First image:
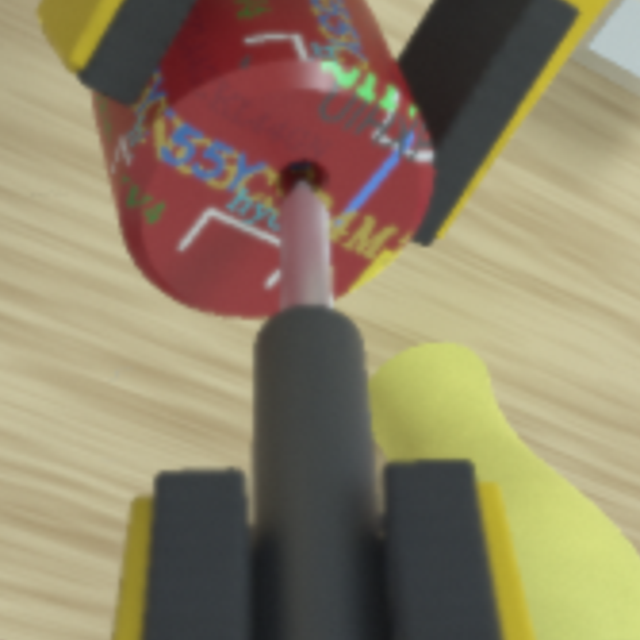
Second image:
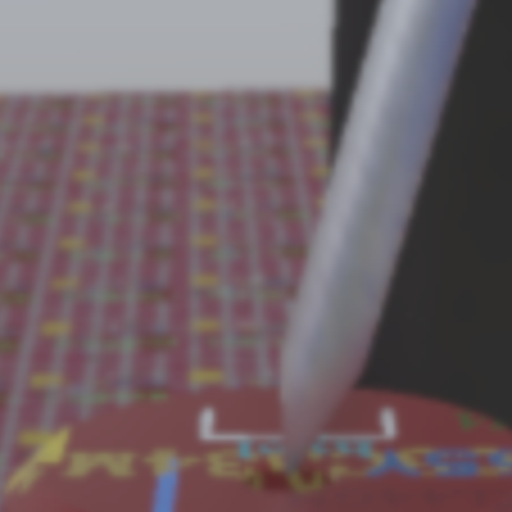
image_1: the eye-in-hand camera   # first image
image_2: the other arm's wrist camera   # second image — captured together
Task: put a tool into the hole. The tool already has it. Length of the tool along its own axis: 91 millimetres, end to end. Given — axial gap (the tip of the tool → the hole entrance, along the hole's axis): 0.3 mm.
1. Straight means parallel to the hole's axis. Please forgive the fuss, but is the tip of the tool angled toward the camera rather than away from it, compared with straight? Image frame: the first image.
No

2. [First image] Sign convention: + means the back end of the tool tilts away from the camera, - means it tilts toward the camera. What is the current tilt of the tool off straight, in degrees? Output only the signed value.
-14

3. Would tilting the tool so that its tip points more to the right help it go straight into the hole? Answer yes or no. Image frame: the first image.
no

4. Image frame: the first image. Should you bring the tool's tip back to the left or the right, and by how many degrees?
The left, 7°

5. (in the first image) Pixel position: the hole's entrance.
(300,182)

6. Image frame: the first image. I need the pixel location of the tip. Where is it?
(301,183)

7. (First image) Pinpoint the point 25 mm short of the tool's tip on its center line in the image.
(306,298)

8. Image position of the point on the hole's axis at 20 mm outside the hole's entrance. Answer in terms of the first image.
(343,302)

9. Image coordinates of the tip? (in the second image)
(288,471)

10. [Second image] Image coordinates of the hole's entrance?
(287,475)

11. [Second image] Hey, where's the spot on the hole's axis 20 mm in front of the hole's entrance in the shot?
(285,155)

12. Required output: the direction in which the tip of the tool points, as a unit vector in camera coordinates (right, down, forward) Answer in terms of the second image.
[-0.26, 0.91, 0.33]

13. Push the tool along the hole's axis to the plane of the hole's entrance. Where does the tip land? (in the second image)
(288,475)

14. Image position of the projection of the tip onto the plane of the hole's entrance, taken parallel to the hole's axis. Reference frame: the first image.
(300,182)

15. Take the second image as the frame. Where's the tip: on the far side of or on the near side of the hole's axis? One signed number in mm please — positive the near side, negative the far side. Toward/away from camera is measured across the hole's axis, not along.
0.1
